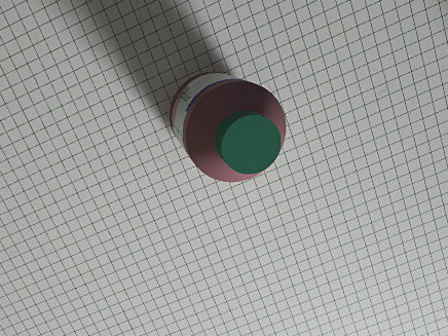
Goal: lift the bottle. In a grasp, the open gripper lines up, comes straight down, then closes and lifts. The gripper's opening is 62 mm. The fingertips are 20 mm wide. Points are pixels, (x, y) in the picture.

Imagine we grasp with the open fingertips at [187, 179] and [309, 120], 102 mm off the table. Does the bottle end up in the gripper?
Yes
